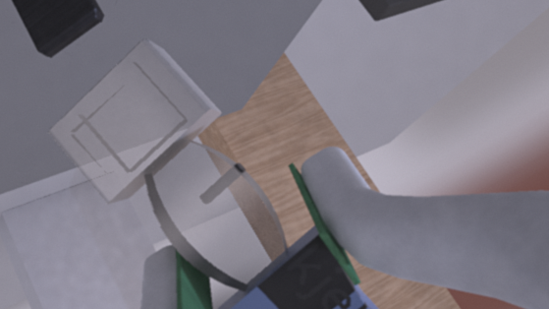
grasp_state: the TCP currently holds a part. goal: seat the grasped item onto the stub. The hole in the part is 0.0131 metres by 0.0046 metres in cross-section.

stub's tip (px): (73, 37)
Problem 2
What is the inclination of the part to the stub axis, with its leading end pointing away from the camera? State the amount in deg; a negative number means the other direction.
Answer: -9
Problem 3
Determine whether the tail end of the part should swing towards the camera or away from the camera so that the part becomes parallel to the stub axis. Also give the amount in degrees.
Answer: towards, 9°
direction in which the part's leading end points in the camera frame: [-0.64, -0.73, 0.22]
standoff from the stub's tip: 9 mm
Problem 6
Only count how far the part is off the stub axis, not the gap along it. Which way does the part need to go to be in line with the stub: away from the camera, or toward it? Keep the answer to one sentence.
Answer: It needs to go toward the camera.
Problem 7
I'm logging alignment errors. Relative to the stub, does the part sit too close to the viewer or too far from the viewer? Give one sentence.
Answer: It sits too far from the viewer.
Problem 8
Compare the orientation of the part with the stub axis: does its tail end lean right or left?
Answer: right
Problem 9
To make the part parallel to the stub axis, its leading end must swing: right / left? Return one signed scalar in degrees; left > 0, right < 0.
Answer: -12
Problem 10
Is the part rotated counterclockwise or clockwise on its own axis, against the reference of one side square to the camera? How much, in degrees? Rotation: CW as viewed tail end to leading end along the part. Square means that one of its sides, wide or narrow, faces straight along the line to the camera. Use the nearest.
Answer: counterclockwise, 10°
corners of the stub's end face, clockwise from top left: (43, 54), (96, 16), (103, 21), (51, 58)
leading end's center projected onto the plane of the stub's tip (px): (83, 46)
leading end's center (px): (107, 88)
